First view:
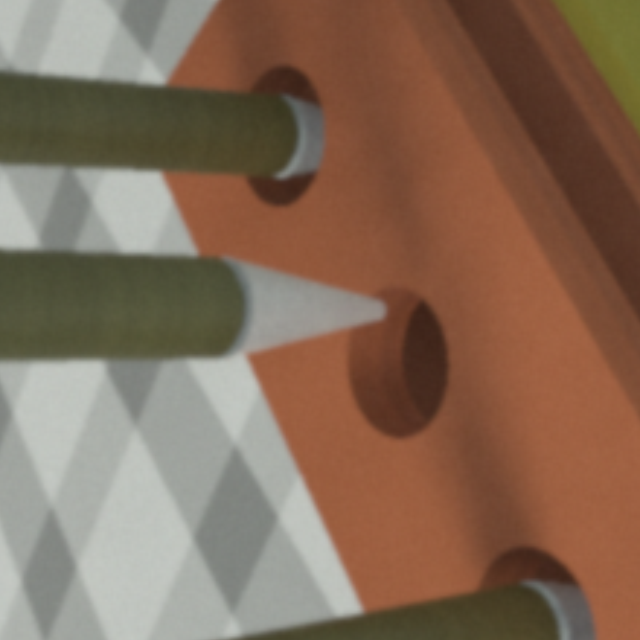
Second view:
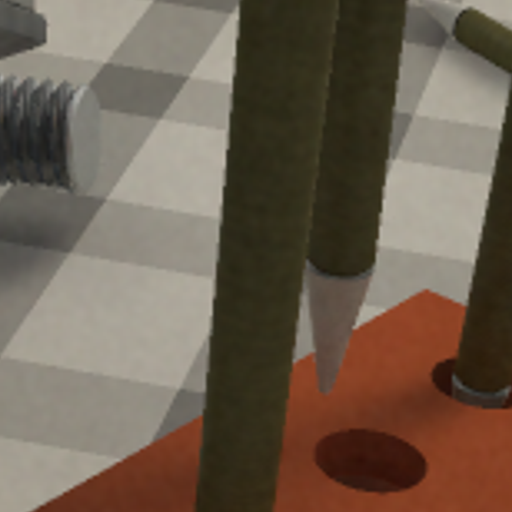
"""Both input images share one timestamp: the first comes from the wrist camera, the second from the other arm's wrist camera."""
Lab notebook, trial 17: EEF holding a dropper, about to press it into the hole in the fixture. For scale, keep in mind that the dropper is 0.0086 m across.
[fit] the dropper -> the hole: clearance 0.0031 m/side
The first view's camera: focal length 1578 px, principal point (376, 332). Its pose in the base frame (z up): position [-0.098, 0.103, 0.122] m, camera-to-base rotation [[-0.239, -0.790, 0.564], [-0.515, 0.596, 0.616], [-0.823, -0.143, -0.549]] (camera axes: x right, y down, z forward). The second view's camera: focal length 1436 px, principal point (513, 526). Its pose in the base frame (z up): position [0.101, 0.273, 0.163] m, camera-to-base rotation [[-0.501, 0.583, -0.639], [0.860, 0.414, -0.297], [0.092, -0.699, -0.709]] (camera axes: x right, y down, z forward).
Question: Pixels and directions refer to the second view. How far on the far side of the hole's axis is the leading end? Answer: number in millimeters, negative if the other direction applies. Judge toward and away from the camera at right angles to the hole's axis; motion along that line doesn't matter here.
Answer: 3.3
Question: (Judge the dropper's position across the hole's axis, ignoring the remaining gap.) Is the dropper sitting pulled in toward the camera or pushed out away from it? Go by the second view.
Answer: Pushed out away from the camera, 3.3 mm.
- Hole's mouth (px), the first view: (396, 362)
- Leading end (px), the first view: (379, 310)
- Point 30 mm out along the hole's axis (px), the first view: (131, 377)
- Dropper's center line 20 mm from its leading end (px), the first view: (198, 307)
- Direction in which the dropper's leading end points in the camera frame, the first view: [0.75, 0.00, 0.66]
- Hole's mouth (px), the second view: (370, 460)
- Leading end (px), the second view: (325, 390)
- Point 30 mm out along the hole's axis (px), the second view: (406, 247)
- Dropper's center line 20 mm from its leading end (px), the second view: (340, 246)
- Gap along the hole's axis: 7.2 mm
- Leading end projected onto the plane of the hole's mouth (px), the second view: (318, 437)
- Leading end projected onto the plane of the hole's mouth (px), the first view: (436, 308)
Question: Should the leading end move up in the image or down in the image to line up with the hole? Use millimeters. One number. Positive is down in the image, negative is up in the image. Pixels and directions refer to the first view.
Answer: 5.0
